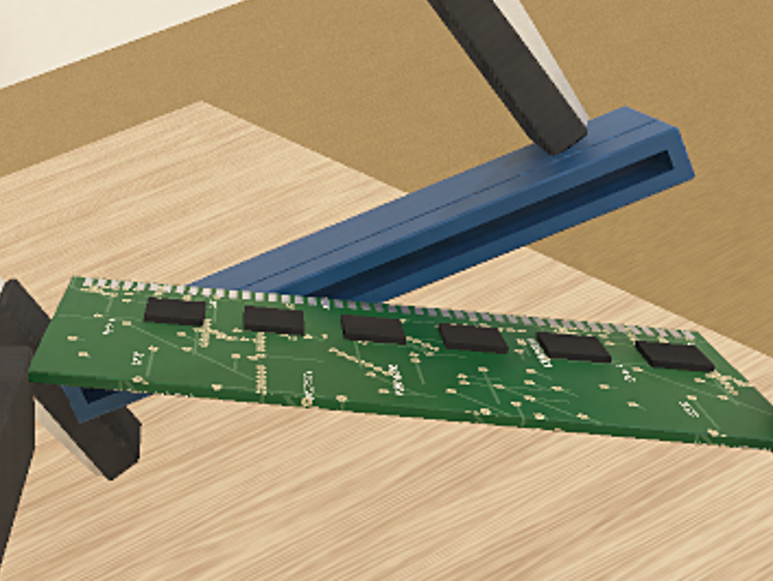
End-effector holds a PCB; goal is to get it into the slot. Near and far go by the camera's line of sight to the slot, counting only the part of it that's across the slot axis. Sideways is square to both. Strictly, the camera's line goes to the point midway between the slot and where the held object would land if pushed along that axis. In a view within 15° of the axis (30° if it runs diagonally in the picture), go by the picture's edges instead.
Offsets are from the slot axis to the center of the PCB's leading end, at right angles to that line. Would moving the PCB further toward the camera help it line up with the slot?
Yes

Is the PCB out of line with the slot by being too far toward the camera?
No

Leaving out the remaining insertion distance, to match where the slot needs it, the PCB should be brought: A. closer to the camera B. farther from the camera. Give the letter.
A

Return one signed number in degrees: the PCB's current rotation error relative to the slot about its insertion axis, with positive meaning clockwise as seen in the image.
27.4

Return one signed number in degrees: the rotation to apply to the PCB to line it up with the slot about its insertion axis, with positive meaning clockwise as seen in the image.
-27.4

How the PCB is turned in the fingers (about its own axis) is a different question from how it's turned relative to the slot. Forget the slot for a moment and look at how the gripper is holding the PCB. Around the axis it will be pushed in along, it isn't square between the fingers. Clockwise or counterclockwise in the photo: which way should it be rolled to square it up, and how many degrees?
counterclockwise, 4.2 degrees

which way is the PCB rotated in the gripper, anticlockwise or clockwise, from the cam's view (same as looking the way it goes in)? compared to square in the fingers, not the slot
clockwise

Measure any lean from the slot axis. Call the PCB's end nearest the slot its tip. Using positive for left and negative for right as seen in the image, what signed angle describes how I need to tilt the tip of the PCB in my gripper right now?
2.7°

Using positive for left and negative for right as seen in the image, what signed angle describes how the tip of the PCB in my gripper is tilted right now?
-2.7°

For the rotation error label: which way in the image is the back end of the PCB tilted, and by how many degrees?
Left, 2.7°
